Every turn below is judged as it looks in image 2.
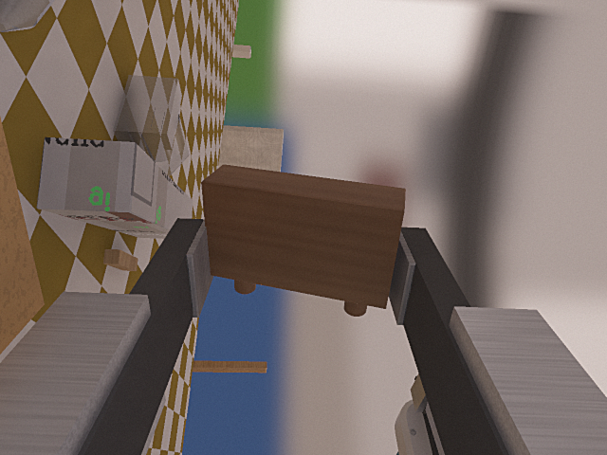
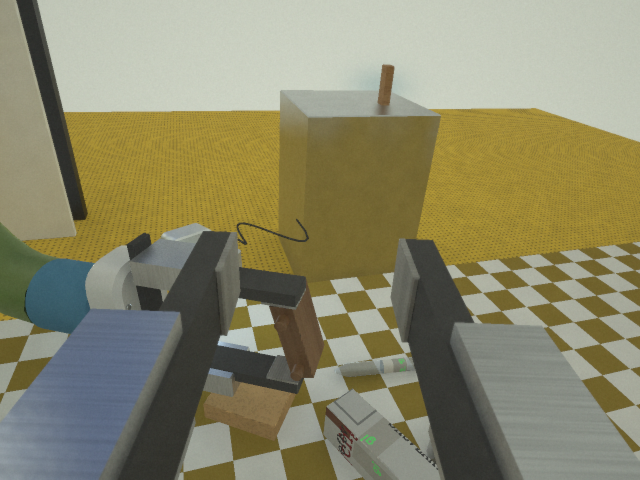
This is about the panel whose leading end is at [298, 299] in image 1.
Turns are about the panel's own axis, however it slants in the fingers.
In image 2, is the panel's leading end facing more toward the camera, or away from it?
Toward
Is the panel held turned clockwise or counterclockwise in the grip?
Counterclockwise
